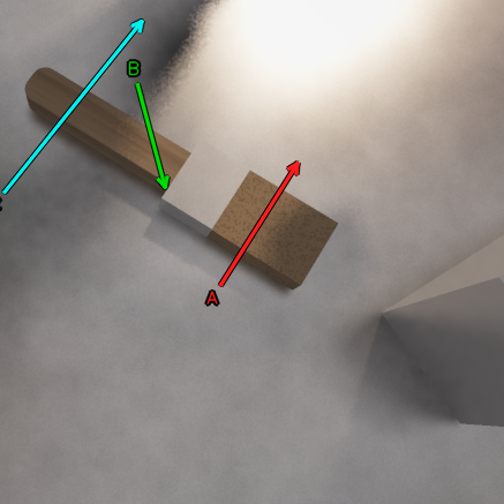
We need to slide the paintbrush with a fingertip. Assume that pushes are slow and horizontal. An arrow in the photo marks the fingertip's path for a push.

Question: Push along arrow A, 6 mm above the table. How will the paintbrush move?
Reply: It slides, and turns counterclockwise by about 35° (seen from above).
